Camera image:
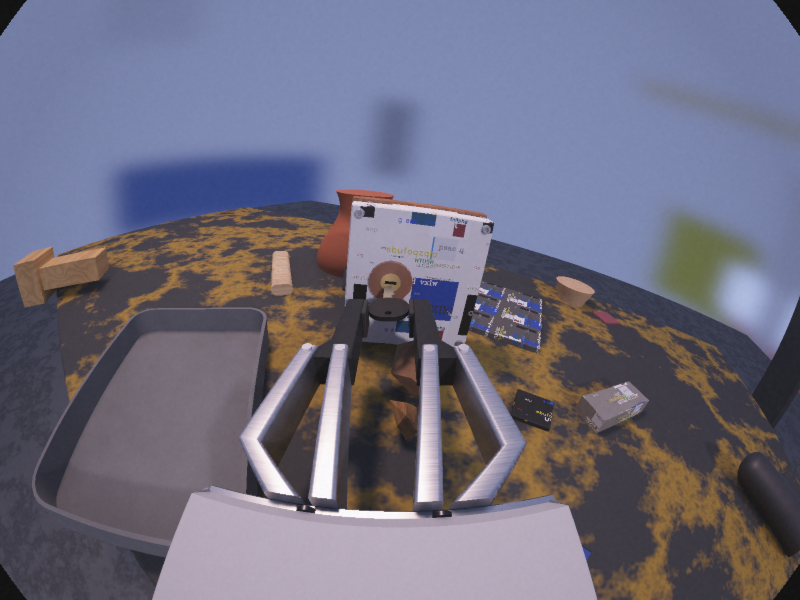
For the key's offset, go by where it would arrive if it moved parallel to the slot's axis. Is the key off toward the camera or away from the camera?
away from the camera
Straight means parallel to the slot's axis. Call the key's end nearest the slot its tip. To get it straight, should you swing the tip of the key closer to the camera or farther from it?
farther
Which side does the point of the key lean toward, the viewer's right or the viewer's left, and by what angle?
The viewer's right, 4°
